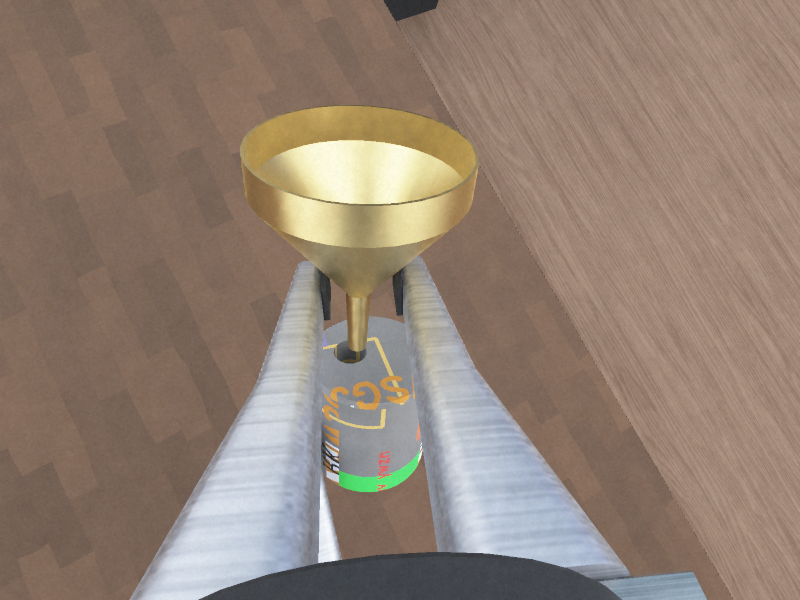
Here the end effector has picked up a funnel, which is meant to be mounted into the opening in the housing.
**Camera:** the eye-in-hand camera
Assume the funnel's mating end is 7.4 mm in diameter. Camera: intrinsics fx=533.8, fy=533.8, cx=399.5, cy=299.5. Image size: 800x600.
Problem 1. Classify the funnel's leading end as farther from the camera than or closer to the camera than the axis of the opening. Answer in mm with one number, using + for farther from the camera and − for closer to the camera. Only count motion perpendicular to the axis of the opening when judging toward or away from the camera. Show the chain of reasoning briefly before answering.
Leading end at (357, 344), opening at (350, 351)
Gap along the axis ≈ 11.4 mm
Pushed straight in, it lands at (356, 369)
Its miss has a component of 17.9 px closer to the camera
Scale that way ≈ 2.15 px/mm
Offset = 17.9 / 2.15 = 8.3 mm
Answer: -8.3

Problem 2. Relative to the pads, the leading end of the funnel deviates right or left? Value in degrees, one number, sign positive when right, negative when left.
-4
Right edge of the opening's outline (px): (366, 351)
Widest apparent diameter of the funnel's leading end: 19 px
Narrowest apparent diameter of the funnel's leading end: 13 px
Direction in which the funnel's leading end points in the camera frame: [-0.07, 0.77, 0.63]
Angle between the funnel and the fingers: 90°
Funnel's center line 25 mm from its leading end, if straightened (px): (358, 282)
